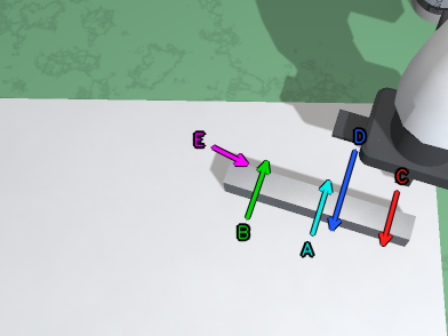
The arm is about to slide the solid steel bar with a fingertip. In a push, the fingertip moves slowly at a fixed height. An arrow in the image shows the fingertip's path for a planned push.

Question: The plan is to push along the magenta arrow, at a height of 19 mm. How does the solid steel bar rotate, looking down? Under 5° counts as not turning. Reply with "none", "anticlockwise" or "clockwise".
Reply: none
